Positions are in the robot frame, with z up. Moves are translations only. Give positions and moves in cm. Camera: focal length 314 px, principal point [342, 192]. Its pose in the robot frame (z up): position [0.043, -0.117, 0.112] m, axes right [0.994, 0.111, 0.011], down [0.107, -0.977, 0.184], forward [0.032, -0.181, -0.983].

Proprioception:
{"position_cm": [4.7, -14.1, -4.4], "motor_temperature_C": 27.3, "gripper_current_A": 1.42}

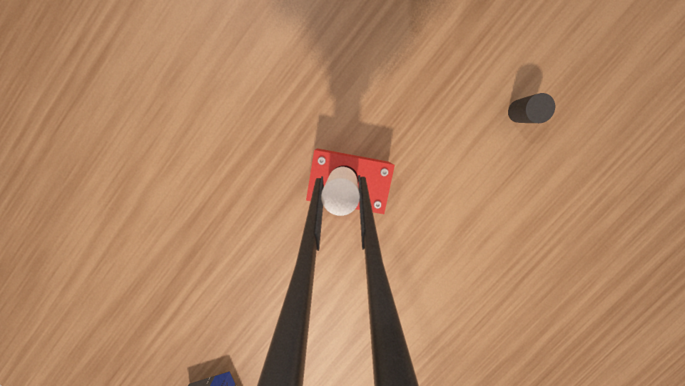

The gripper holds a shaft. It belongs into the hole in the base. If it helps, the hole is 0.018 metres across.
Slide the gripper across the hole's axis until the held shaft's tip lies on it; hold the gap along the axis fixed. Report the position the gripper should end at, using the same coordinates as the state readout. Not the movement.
[4.8, -14.0, -4.4]
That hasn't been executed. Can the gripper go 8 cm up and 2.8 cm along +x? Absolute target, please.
[7.5, -14.1, 3.6]
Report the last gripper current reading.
1.42 A
